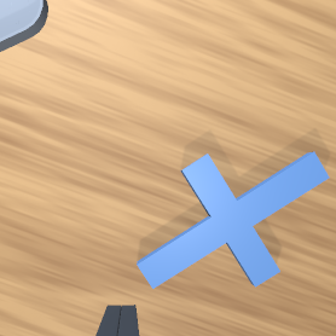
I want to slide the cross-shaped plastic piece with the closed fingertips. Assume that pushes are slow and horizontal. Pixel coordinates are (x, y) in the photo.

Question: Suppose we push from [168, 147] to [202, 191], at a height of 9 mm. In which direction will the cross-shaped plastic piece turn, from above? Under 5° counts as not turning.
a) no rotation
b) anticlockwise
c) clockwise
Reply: a

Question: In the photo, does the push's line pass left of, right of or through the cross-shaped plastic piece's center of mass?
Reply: Through it

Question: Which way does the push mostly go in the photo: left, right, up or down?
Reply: down
